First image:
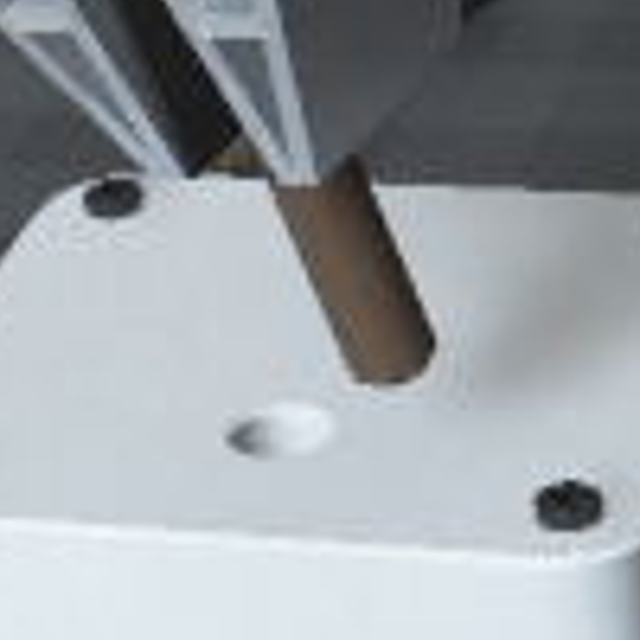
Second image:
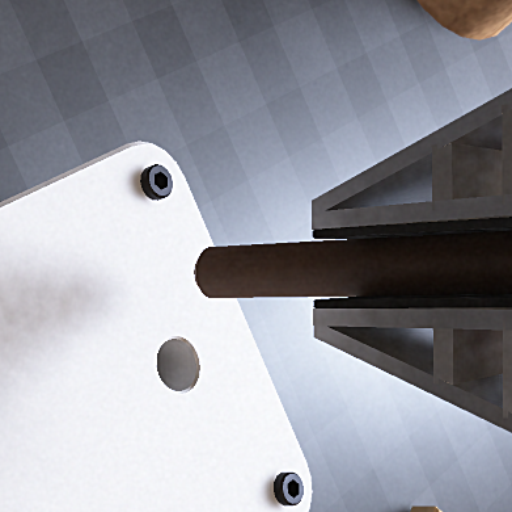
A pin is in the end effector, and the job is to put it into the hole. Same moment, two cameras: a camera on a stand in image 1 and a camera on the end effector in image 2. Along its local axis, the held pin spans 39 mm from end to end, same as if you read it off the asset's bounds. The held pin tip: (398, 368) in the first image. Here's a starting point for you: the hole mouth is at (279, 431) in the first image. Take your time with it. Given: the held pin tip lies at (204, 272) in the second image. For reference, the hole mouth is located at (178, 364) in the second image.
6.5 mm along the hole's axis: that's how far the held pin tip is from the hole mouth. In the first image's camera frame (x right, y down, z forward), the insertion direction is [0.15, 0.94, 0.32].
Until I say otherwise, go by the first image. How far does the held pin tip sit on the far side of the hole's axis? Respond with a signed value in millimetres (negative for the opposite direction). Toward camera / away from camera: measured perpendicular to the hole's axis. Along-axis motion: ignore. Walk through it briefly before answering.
The first image: tip at (398, 368), hole at (279, 431)
The second image: tip at (204, 272), hole at (178, 364)
Let g be the gap along the axis, d the offset away from the first image's camera, and s the offset to the right in the first image
s ≈ 7.5 mm
In the first image it looks 2.9 mm out along the axis: 0.88 g + 0.47 d - 0.01 s = 2.9
In the second image it looks 4.5 mm out along the axis: 0.68 g - 0.58 d - 0.44 s = 4.5
Solving: g = 6.5 mm, d = -5.8 mm
So: -5.8
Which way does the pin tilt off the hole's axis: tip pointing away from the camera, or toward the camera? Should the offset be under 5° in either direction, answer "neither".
neither
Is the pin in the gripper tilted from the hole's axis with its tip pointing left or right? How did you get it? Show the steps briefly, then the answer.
Tip at (398, 368)
10 mm back along its center line: (338, 230)
If it were straight, that would be at (380, 217)
The difference has a component of 43.3 px left
At about 17.07 px/mm, that's 43.3 / 17.07 = 2.5 mm
Its tail end leans asin(2.5 / 10) = 14° that way, so its tip points right
So: right
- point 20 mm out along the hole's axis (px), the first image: (242, 135)
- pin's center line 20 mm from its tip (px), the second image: (382, 266)
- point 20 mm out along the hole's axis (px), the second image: (318, 341)
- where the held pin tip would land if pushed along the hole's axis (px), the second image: (164, 283)
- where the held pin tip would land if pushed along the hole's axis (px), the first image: (409, 464)
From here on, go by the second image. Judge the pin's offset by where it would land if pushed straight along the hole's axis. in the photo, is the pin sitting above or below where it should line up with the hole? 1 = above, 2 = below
1
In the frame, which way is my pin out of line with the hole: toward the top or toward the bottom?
top
